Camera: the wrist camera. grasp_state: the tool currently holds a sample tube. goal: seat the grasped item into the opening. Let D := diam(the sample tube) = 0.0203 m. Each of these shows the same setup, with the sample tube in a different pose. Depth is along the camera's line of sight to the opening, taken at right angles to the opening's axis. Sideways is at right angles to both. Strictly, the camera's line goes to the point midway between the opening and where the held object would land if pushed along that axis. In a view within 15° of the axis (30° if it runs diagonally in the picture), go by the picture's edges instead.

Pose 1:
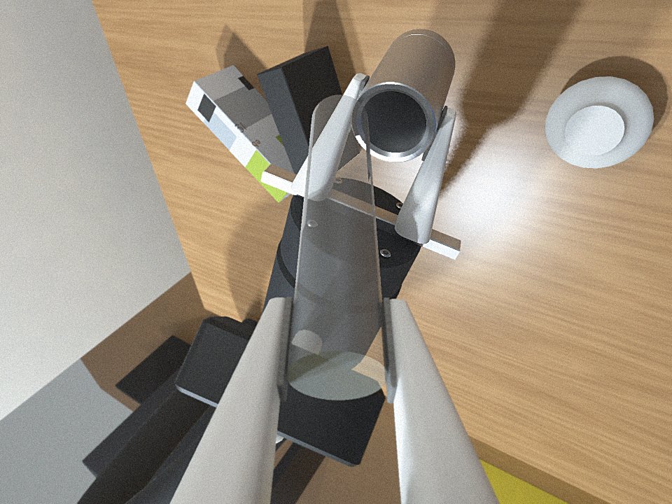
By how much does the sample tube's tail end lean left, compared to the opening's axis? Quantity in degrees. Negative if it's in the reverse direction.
-16.2
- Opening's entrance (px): [392, 125]
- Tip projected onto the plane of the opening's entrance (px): [342, 116]

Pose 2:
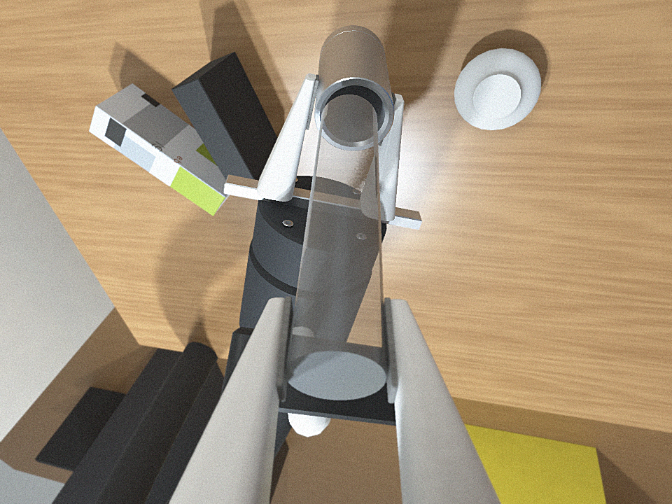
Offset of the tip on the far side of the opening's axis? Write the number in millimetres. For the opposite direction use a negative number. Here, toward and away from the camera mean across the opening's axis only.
-4.8
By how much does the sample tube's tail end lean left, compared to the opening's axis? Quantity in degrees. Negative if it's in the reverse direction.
2.1
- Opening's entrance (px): [354, 117]
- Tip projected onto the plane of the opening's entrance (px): [348, 105]

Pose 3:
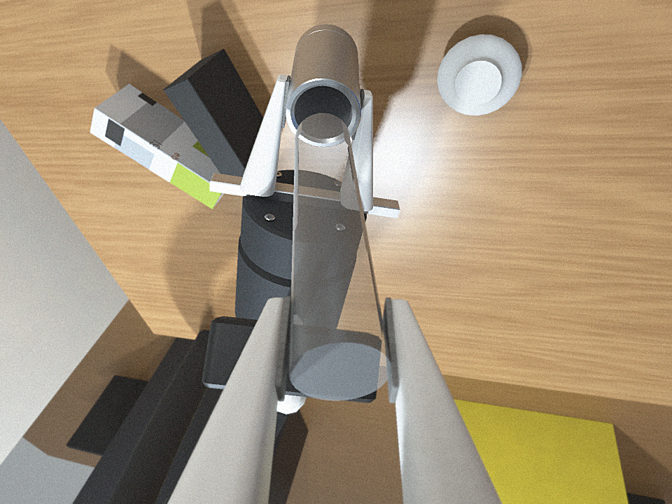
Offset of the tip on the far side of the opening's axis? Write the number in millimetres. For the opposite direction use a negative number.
-2.5
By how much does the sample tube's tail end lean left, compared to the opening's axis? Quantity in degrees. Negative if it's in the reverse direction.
-3.5
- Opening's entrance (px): [323, 115]
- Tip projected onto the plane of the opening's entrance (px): [324, 110]

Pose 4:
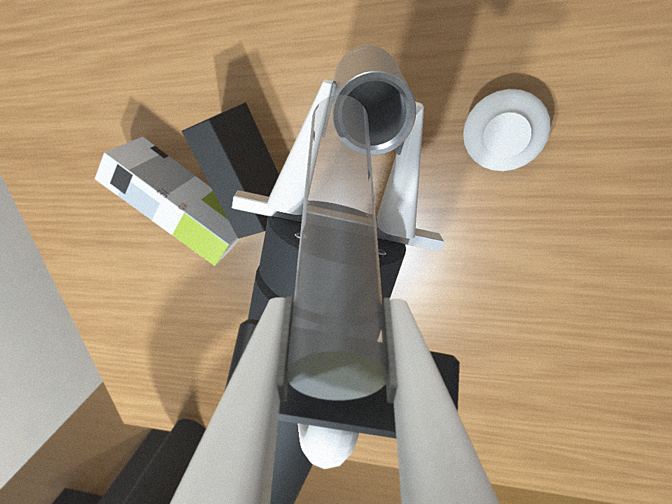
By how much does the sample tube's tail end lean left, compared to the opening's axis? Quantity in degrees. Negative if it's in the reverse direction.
1.8
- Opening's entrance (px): [374, 115]
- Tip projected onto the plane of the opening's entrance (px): [339, 116]

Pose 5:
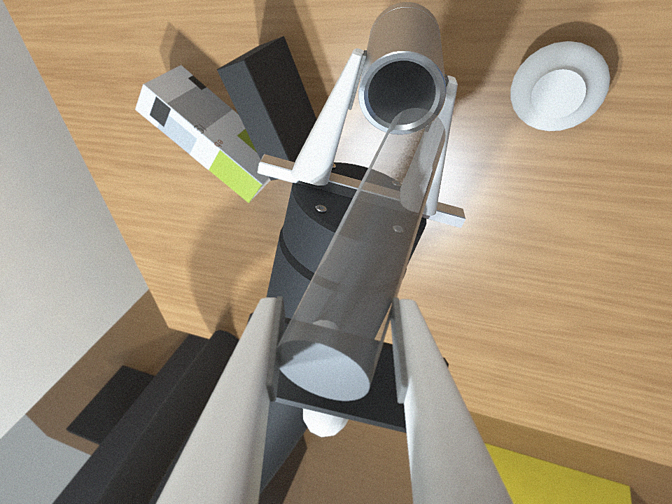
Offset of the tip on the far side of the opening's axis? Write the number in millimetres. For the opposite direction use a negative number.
10.9
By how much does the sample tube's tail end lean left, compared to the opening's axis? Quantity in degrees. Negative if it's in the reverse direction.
11.1
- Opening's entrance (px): [401, 96]
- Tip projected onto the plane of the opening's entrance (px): [417, 123]

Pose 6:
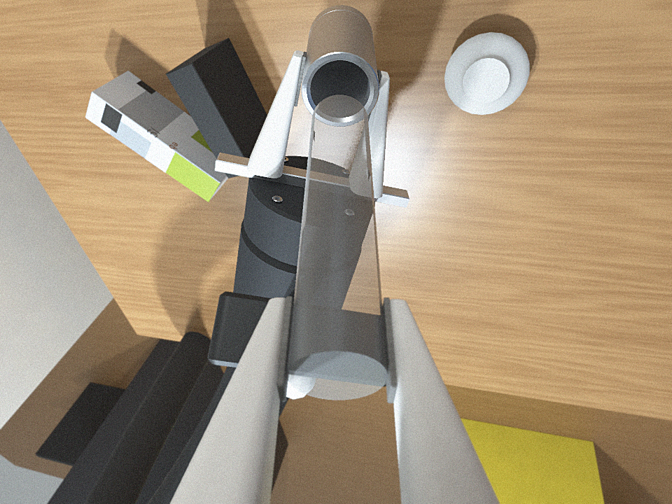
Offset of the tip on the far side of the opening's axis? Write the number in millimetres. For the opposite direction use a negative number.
0.0
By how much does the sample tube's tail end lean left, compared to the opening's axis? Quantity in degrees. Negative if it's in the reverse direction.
0.0
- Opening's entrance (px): [340, 92]
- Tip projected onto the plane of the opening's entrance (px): [340, 92]

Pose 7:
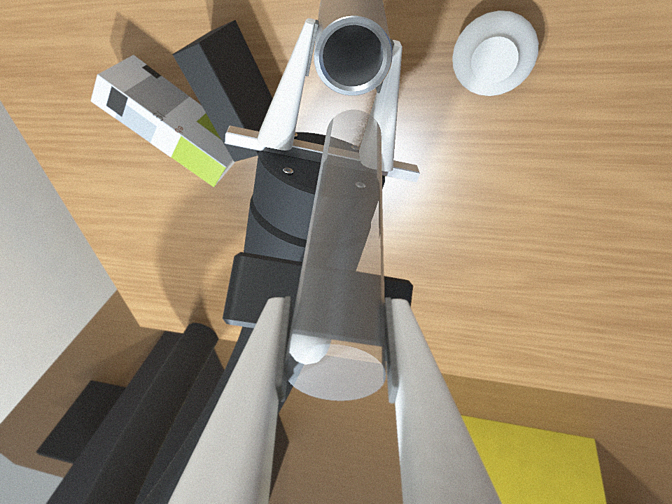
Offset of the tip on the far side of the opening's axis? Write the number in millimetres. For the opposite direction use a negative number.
15.4
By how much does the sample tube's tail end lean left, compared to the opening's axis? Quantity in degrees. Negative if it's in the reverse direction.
3.0
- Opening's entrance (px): [353, 58]
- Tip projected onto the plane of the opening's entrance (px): [352, 95]

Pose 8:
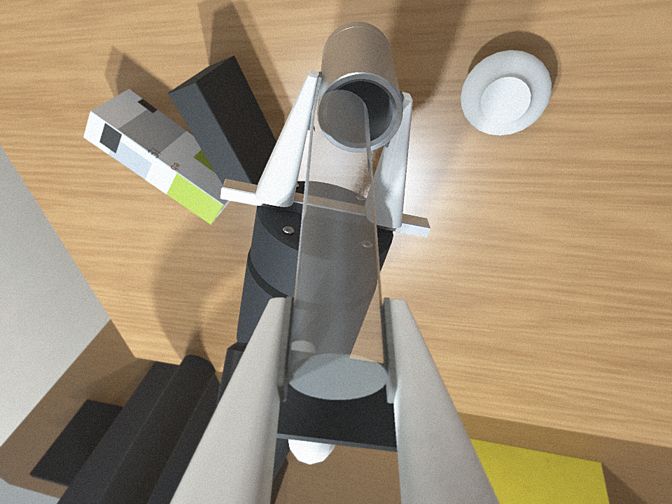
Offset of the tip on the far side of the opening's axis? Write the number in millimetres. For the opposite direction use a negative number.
-0.8
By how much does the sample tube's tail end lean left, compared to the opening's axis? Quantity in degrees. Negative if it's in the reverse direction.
0.1
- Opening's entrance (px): [359, 115]
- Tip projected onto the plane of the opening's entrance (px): [339, 114]
